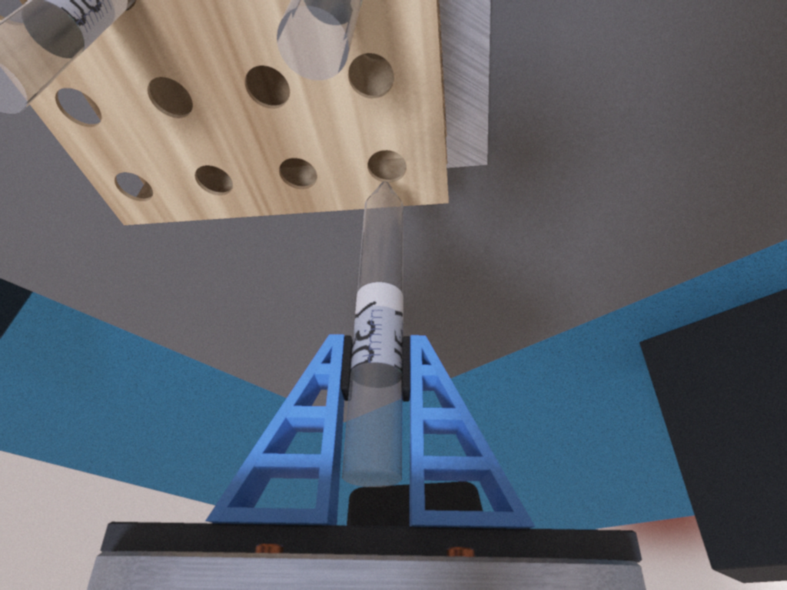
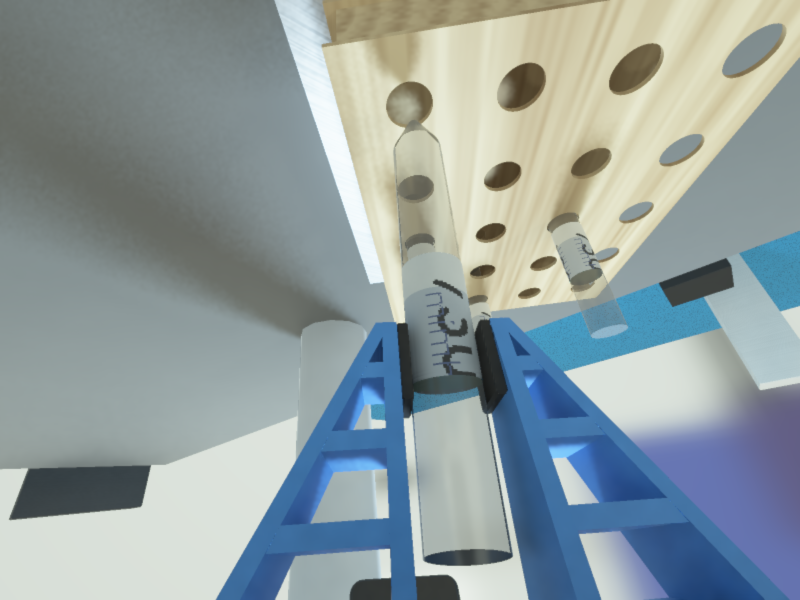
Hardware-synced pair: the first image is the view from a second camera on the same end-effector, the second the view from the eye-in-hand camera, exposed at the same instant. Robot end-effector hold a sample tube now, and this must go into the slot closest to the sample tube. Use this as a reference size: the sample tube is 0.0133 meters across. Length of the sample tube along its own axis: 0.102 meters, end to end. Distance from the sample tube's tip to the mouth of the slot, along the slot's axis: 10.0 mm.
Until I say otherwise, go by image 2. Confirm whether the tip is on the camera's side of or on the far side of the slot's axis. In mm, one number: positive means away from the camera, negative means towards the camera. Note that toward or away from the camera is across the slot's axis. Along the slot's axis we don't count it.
-0.4

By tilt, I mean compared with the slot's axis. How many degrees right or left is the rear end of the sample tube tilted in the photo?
2.2° left.

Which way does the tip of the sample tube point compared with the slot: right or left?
Right

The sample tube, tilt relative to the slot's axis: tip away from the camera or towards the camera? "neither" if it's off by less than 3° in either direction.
neither
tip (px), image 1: (384, 185)
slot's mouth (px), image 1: (386, 166)
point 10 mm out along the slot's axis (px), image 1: (385, 184)
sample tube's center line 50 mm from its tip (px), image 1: (380, 294)
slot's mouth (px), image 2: (409, 106)
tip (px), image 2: (413, 125)
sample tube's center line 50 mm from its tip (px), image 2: (431, 266)
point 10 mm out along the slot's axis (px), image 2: (413, 126)
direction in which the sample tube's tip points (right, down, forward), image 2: [-0.06, -0.87, 0.48]
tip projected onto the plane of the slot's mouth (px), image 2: (409, 104)
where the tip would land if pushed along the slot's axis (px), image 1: (386, 167)
